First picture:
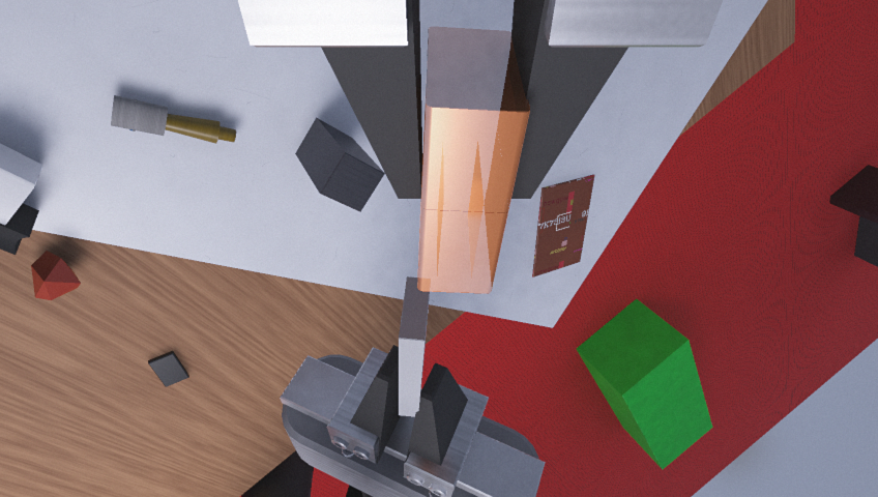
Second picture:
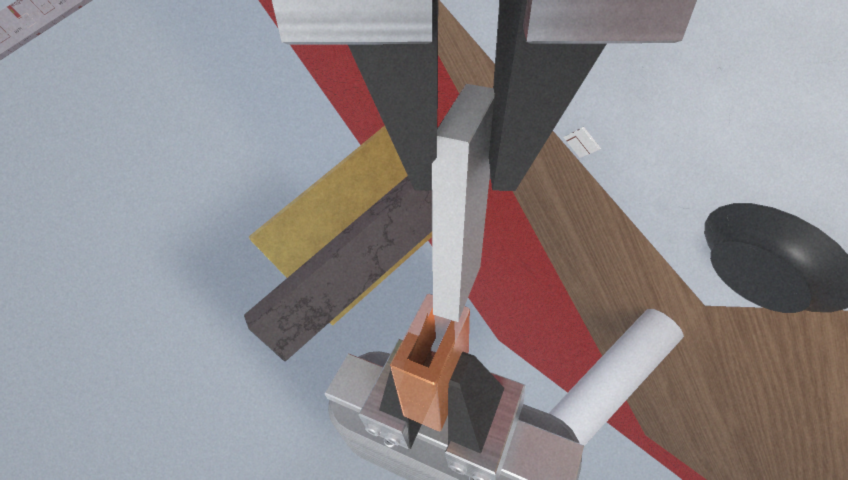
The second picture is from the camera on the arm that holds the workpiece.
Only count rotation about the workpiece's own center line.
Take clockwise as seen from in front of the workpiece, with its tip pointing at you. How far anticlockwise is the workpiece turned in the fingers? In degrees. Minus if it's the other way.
19
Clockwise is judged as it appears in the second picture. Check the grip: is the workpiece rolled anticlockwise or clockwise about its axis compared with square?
Clockwise
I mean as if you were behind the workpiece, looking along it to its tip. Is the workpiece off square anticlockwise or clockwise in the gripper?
Clockwise
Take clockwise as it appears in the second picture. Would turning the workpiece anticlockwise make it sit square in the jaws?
Yes
